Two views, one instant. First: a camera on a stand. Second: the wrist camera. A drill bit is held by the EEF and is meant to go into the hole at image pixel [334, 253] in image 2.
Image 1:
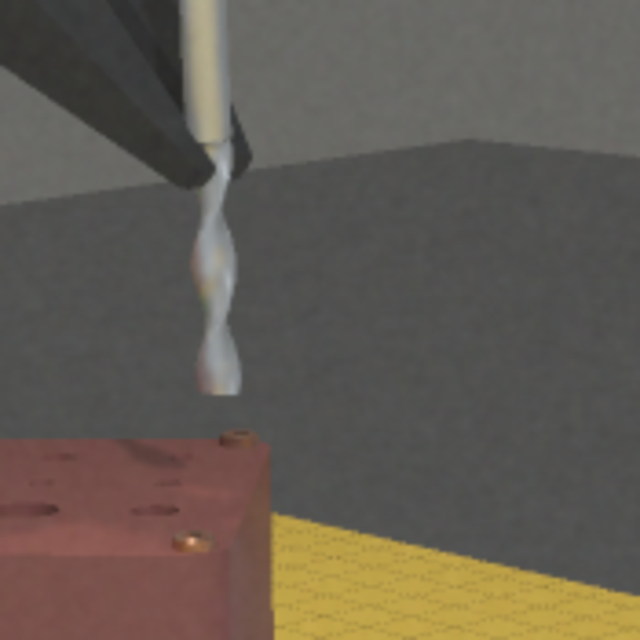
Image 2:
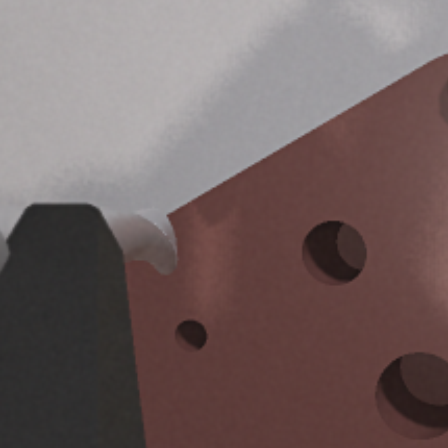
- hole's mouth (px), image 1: (154, 510)
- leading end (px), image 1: (218, 391)
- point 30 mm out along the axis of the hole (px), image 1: (150, 326)
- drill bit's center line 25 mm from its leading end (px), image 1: (212, 242)
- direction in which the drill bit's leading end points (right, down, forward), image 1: [0.07, 0.96, 0.27]
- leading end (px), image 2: (160, 241)
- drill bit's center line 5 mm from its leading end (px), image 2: (144, 242)
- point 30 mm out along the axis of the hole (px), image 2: (259, 279)
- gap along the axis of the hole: 17 mm
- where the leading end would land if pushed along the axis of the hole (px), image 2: (217, 231)
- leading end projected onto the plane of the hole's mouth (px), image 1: (220, 496)

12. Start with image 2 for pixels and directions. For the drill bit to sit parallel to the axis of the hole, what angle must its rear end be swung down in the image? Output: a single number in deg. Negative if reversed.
+1.1

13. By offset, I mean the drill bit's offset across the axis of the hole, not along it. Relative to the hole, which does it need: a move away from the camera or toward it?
toward

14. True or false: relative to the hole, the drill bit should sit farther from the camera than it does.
False

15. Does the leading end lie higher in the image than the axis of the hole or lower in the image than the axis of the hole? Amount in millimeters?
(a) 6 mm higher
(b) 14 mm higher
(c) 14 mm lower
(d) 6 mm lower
a

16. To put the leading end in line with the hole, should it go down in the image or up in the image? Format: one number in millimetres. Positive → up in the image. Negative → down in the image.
-6

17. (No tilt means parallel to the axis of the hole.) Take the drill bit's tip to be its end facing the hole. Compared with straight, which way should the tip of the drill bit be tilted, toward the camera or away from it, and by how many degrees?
Toward the camera, 5.7°

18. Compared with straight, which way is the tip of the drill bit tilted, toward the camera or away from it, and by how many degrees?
Away from the camera, 5.7°
